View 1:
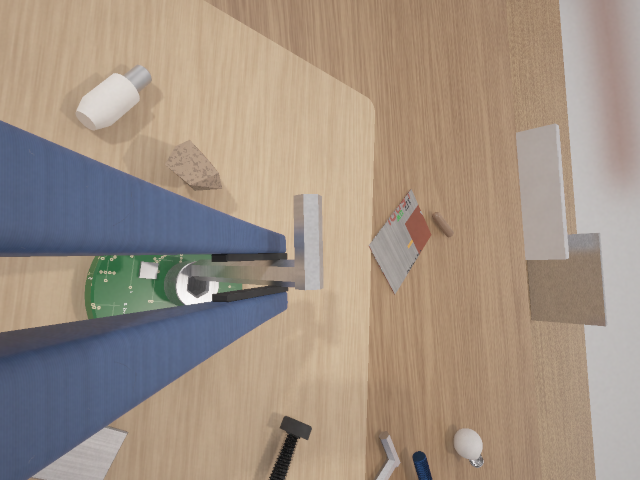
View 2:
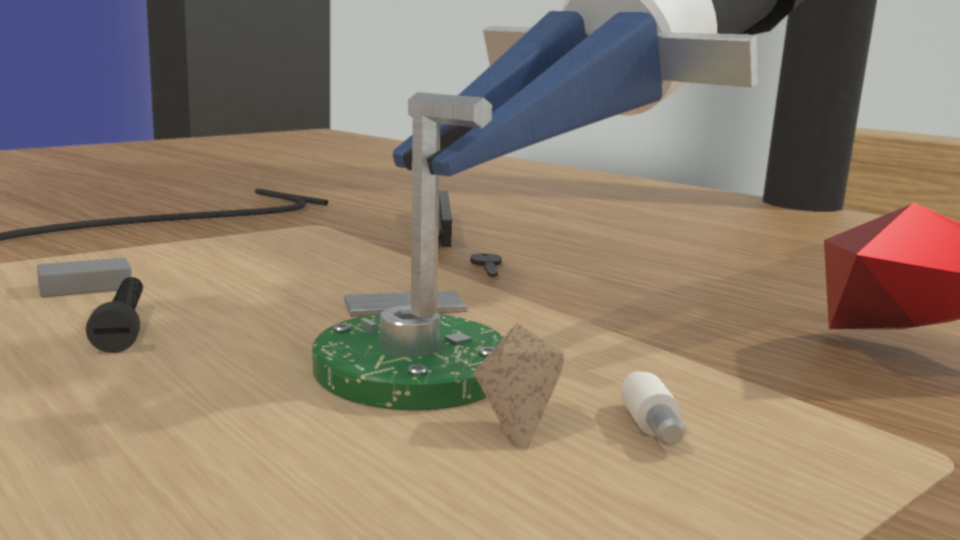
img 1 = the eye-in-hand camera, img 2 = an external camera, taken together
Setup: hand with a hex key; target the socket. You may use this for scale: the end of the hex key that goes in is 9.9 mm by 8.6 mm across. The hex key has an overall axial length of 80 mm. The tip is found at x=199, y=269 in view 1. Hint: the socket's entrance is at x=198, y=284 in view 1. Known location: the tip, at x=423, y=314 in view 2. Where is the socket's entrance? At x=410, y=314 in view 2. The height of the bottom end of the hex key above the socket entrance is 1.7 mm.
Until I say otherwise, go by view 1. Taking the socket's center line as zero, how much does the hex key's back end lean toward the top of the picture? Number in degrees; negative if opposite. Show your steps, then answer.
Tip at x=199, y=269
50 mm back along its center line: x=263, y=272
If it were straight, that would be at x=263, y=269
The difference has a component of 2.6 px toward the bottom of the picture
At about 2.63 px/mm, that's 2.6 / 2.63 = 1.0 mm
Its back end leans asin(1.0 / 50) = 1° that way, so its tip points toward the top of the picture
Answer: -1
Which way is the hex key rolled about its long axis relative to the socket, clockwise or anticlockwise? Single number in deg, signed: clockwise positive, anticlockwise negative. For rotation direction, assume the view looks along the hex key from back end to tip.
-8
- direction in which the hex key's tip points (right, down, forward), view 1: [-0.71, 0.04, 0.71]
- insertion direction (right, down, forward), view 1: [-0.71, 0.06, 0.71]
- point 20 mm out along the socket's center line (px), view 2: x=411, y=263
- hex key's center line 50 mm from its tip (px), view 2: x=425, y=180
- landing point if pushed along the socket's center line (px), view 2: x=423, y=319
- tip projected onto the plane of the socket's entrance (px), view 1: x=197, y=269
